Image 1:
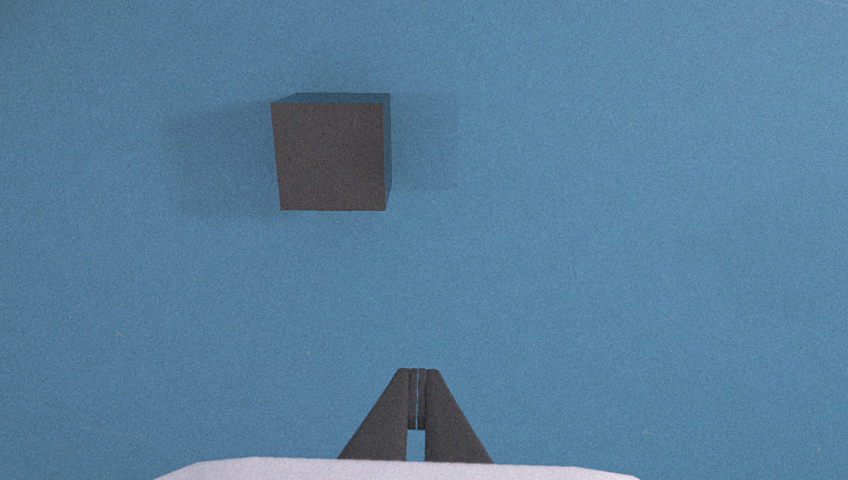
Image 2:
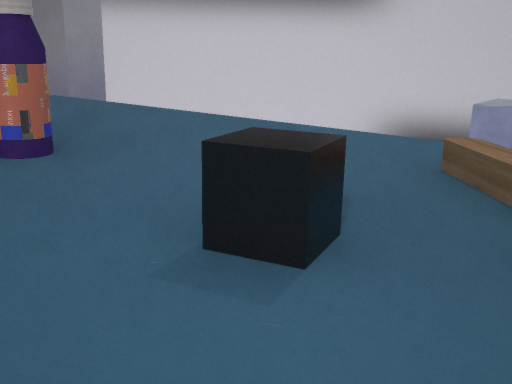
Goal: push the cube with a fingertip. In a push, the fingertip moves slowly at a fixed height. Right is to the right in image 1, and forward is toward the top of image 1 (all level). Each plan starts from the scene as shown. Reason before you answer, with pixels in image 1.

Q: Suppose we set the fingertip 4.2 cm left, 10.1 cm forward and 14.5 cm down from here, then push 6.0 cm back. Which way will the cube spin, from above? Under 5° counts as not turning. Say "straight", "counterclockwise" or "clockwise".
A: Center of mass: [338, 148]
Path: [332, 3] to [339, 134]
The line of the push goes through the center of mass.
That leaves almost no lever to turn it.
Answer: straight

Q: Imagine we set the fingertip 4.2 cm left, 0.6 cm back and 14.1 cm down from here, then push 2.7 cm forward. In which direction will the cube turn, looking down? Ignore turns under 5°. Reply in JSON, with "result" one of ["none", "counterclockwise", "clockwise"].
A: Center of mass: [338, 148]
Path: [342, 225] to [339, 174]
Looking along the push, its line passes 0.1 cm left of the center of mass.
That leaves almost no lever to turn it.
Answer: {"result": "none"}

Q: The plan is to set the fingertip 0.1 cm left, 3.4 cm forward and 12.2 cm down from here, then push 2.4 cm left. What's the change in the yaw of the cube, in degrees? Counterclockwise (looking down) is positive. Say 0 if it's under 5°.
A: Center of mass: [338, 148]
Path: [420, 157] to [369, 157]
Looking along the push, its line passes 0.1 cm left of the center of mass.
That leaves almost no lever to turn it.
Answer: 0
